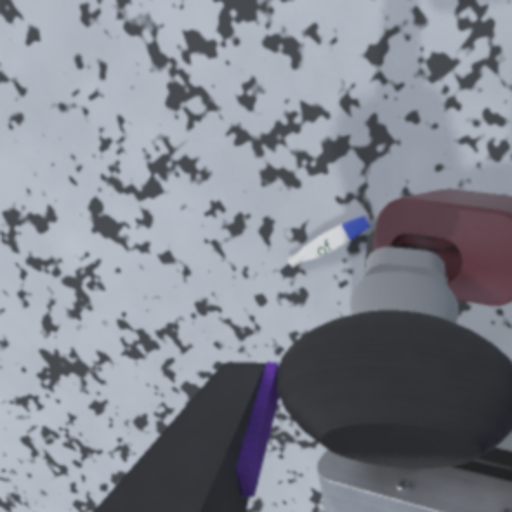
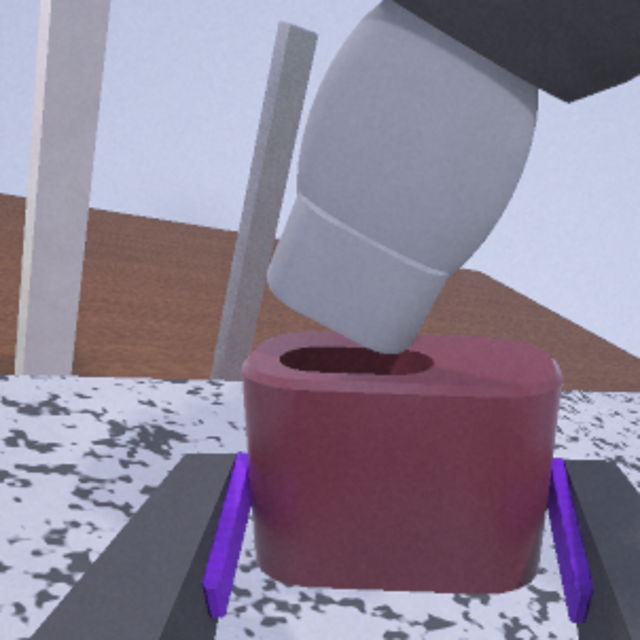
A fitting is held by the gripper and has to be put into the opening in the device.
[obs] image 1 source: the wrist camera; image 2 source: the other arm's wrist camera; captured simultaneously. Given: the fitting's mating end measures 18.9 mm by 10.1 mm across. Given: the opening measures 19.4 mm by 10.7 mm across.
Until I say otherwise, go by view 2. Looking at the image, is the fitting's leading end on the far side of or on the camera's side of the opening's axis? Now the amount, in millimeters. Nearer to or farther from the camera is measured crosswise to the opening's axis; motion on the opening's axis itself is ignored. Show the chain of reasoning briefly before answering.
View 2: tip at (338, 313), opening at (357, 360)
View 1: tip at (405, 268), opening at (424, 258)
Let g be the gap along the axis, d the offset away from view 2's camera, and s the offset to the right in view 2
s ≈ -2.2 mm
In view 2 it looks 5.5 mm out along the axis: 0.95 g + 0.3 d = 5.5
In view 1 it looks 0.5 mm across the axis (down is positive): -0.92 d + 0.39 s = 0.5
Solving: g = 6.3 mm, d = -1.5 mm
Answer: Camera's side, 1.5 mm

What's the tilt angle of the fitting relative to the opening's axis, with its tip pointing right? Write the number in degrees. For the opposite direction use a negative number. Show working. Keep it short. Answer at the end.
Tip at (338, 313)
30 mm back along its center line: (458, 56)
If it were straight, that would be at (333, 17)
The difference has a component of 121.9 px right
At about 10.02 px/mm, that's 121.9 / 10.02 = 12.2 mm
Its tail end leans asin(12.2 / 30) = 24° that way, so its tip points left
Answer: -24

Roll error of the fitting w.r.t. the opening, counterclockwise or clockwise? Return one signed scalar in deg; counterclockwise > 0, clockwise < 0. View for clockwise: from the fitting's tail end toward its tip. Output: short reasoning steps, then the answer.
Across its tip, its midline runs from (270, 277) to (404, 347)
Matched to the opening, that would run from (269, 279) to (404, 345)
So it's rolled about 4° clockwise
Answer: -4

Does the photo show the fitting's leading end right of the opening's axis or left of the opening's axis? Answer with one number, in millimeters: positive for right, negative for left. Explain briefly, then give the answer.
Tip at (338, 313), opening at (357, 360)
Gap along the axis ≈ 6.2 mm
Pushed straight in, it lands at (338, 363)
Its miss has a component of 18.1 px left
Scale that way ≈ 8.09 px/mm
Offset = 18.1 / 8.09 = 2.2 mm
Answer: -2.2

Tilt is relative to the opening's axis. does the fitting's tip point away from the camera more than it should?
yes

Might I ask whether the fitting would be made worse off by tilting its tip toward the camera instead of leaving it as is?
No

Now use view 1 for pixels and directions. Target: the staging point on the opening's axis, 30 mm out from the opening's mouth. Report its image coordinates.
(364, 283)

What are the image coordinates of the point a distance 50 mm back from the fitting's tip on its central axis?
(402, 378)

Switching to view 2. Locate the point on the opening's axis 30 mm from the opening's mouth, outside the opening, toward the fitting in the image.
(356, 87)

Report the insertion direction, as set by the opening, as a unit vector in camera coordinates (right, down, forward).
[-0.03, 0.88, 0.47]

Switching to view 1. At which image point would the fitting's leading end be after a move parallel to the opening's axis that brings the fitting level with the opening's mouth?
(416, 264)
